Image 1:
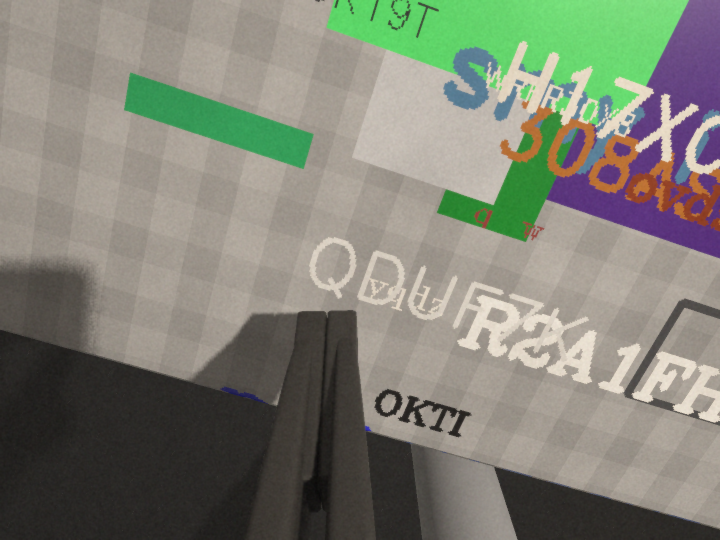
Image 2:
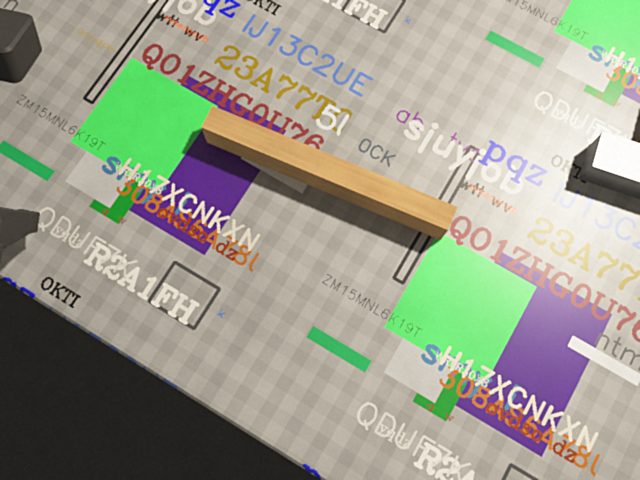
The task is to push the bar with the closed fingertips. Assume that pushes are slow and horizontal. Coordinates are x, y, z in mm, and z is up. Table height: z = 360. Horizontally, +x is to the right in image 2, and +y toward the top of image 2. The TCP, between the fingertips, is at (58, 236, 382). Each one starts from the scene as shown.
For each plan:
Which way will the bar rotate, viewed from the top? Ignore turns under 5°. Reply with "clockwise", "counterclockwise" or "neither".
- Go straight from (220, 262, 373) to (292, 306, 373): clockwise
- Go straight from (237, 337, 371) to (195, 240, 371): counterclockwise
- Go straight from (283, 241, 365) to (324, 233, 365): neither
